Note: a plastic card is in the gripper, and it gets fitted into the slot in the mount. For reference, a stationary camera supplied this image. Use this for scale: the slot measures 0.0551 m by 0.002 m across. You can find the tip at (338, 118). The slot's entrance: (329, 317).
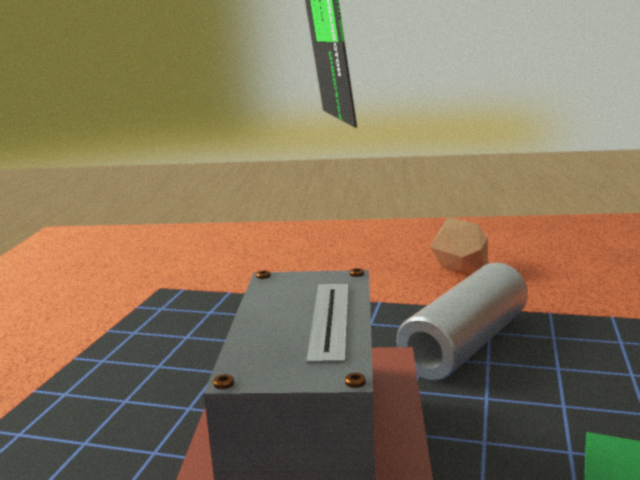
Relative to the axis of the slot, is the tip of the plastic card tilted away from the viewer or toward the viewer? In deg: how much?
0°
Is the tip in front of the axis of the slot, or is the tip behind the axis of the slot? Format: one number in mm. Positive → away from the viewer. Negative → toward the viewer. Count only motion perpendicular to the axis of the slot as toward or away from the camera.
11
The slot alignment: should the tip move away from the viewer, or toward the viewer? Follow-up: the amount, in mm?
11 mm toward
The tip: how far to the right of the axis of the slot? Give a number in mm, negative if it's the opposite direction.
6
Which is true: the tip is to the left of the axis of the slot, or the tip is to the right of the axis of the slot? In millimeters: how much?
6 mm right
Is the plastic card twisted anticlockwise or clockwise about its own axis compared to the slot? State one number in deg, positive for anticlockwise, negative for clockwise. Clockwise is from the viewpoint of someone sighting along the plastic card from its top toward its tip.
14
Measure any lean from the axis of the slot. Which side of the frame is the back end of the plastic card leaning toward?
Left
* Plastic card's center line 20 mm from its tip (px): (329, 62)
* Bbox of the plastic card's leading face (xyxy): [323, 111, 356, 127]
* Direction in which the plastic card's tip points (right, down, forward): [0.16, 0.93, 0.32]
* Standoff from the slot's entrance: 74 mm
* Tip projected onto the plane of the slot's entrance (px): (345, 304)
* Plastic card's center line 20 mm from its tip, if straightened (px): (336, 61)
